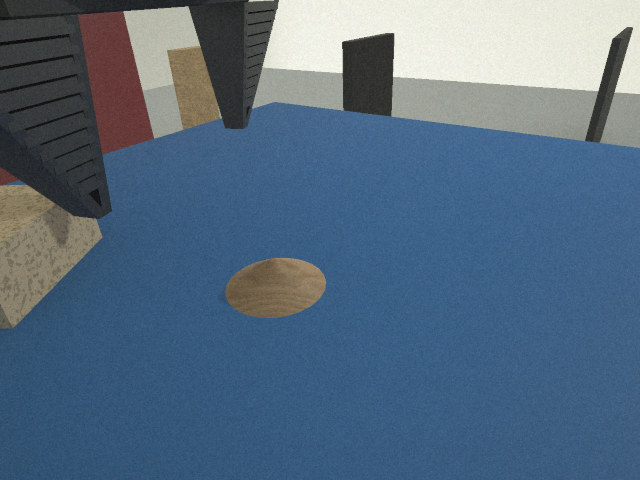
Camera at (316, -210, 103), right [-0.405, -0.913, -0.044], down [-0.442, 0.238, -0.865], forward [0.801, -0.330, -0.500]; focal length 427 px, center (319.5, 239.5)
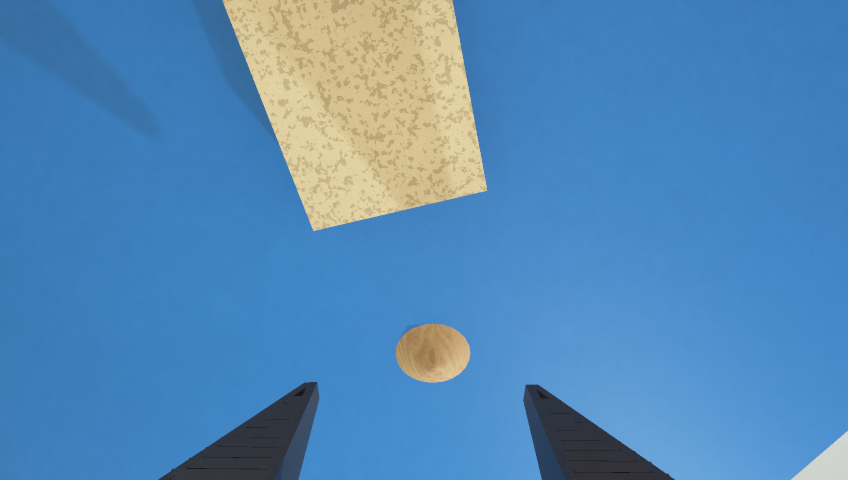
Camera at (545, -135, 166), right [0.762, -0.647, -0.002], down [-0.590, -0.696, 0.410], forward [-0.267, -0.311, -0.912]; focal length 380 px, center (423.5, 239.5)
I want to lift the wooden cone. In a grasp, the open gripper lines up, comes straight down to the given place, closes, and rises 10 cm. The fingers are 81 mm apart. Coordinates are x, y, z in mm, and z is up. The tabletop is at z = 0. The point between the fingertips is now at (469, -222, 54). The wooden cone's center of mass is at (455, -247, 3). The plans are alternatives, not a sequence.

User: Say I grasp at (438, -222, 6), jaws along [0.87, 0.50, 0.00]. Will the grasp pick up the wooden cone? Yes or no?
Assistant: No

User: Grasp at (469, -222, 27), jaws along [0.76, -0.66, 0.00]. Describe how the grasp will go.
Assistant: The fingers miss it, and close on air.
